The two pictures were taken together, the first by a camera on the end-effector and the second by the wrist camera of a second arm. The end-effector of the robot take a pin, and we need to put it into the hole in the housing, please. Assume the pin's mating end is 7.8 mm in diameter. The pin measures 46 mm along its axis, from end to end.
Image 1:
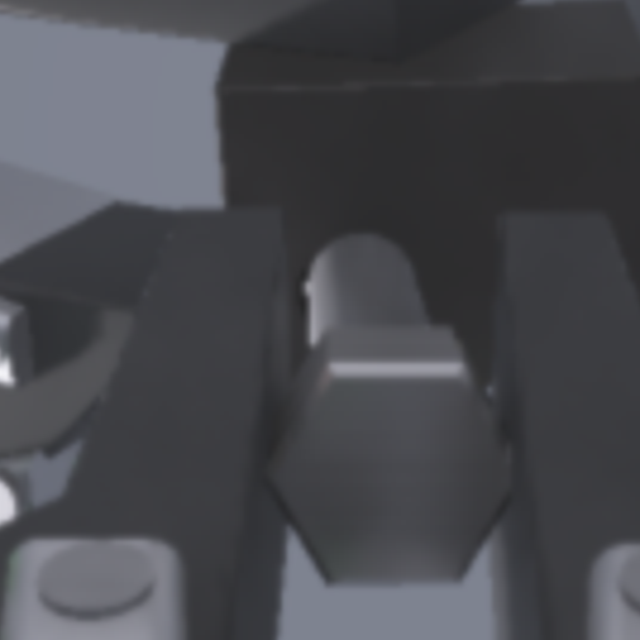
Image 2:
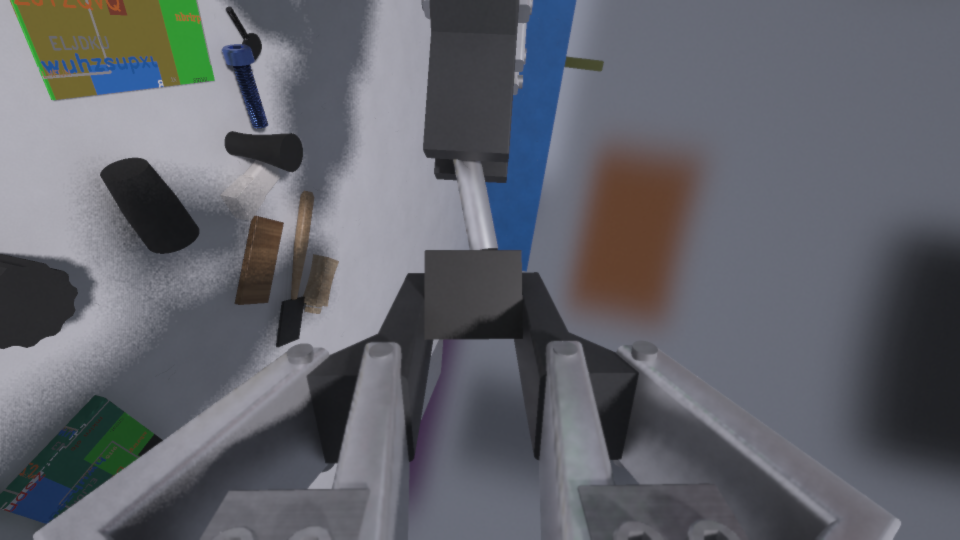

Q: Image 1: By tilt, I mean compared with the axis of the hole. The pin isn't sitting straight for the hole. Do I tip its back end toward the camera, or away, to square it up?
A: Away

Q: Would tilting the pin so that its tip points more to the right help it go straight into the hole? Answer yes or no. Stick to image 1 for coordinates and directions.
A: yes

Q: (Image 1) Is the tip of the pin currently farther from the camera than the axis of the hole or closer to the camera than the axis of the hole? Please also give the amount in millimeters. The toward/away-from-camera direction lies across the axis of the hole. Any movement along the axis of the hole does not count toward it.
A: closer, 1.1 mm

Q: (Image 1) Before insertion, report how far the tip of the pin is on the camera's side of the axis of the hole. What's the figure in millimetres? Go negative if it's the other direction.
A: 1.1

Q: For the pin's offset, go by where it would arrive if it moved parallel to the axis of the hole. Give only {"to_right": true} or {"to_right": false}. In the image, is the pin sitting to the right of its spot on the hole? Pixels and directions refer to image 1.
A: {"to_right": true}

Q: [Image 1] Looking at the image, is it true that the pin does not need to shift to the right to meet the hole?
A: Yes
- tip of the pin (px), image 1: [361, 285]
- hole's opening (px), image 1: [352, 293]
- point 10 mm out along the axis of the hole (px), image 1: [348, 349]
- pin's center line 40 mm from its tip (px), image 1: [389, 445]
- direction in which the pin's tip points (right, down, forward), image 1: [-0.08, -0.14, 0.99]
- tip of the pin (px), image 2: [484, 251]
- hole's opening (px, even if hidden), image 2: [488, 254]
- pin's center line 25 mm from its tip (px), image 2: [468, 167]
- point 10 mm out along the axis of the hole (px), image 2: [487, 218]
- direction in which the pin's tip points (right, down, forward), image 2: [0.18, 0.97, -0.14]
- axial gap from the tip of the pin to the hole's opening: 0.9 mm
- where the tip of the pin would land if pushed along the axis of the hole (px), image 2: [484, 254]
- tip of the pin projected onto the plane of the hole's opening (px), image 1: [361, 280]

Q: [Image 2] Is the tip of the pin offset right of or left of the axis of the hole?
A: left

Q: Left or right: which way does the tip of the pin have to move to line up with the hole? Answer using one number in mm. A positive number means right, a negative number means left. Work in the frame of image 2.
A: 1.0
